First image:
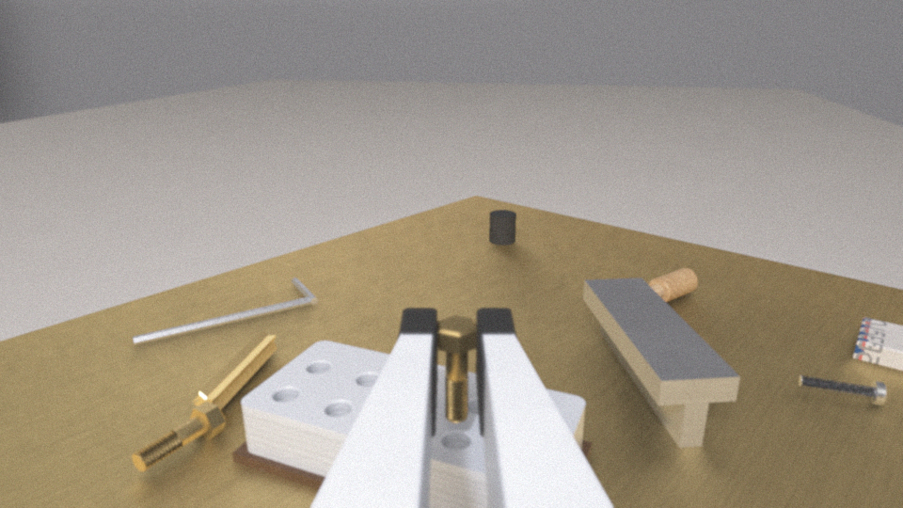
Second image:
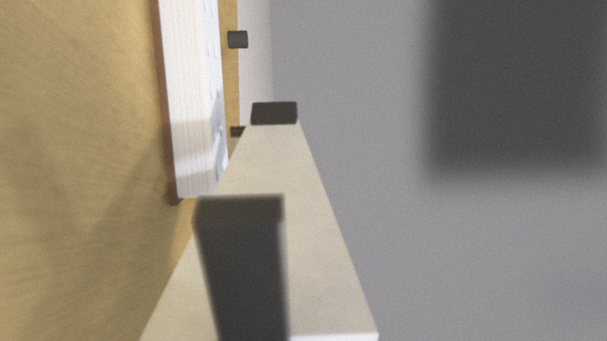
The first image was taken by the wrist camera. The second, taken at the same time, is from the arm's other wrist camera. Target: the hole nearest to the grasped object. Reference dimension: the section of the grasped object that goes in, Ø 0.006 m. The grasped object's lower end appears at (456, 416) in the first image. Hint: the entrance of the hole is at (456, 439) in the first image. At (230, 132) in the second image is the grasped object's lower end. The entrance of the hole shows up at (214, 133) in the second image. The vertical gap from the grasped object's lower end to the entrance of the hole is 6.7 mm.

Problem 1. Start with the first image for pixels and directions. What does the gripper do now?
It's lined up and straight, so slide it straight in.
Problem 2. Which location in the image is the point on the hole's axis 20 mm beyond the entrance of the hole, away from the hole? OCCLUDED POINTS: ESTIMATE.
(456, 372)
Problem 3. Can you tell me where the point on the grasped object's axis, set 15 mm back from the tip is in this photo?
(456, 365)
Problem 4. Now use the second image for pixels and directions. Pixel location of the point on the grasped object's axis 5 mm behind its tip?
(241, 131)
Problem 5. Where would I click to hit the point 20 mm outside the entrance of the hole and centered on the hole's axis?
(260, 131)
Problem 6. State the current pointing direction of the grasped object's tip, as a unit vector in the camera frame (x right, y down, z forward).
[-1.00, 0.03, -0.03]
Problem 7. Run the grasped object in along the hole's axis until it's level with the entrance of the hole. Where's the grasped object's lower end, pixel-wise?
(214, 132)
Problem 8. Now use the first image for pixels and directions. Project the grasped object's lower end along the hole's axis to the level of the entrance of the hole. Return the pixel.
(456, 438)
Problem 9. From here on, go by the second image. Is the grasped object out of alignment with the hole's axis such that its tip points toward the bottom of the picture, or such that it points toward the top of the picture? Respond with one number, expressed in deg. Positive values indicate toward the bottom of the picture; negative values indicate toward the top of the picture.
0
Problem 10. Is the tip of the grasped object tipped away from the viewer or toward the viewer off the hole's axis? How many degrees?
0°
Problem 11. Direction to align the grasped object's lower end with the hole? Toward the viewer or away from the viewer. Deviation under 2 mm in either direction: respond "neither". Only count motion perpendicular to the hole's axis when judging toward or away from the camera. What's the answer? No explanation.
neither
